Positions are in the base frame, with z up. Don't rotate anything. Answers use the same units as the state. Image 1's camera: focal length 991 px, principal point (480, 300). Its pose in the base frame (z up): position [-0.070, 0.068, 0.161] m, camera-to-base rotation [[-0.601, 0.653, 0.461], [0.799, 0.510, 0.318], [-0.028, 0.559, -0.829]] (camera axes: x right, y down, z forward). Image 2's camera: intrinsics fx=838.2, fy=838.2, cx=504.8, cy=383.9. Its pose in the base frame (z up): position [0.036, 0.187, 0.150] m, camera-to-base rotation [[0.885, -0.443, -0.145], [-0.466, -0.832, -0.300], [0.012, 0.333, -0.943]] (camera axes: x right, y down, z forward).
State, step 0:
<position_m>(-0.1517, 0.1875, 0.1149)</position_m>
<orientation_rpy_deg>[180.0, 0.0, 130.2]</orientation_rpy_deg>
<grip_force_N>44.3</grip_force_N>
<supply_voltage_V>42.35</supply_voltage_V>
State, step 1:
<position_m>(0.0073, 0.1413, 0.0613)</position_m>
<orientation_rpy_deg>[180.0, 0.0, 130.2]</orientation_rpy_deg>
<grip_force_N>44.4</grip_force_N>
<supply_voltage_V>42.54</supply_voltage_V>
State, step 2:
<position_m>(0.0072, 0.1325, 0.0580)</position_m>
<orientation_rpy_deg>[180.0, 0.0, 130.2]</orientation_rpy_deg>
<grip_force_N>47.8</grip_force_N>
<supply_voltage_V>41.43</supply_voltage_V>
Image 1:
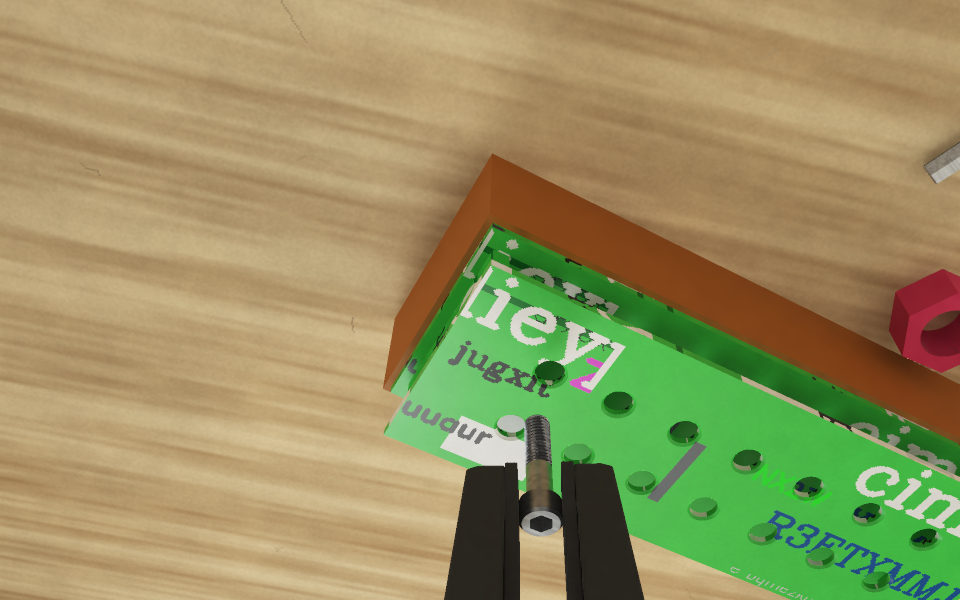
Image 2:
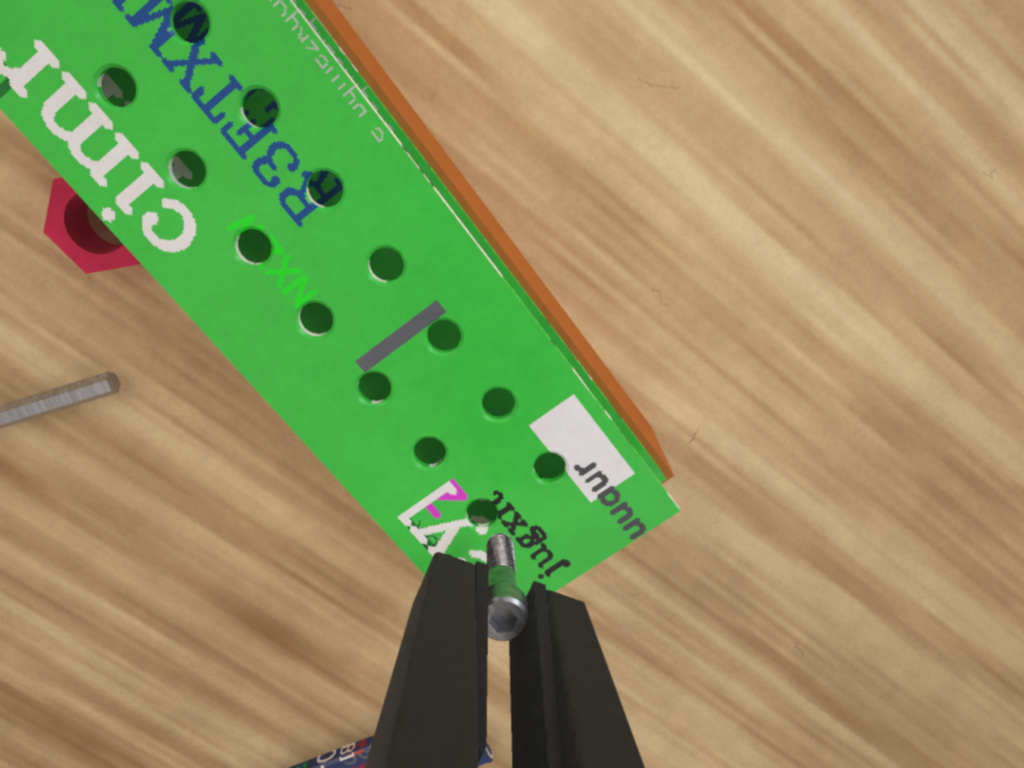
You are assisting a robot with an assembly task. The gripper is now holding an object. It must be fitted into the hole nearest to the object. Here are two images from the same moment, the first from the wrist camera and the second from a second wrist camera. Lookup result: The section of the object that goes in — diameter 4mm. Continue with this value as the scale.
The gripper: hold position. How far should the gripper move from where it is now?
(0.0000, 0.0000, 0.0000)
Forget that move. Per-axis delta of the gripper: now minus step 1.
(-0.0001, -0.0088, -0.0033)
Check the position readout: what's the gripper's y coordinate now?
0.1325 m
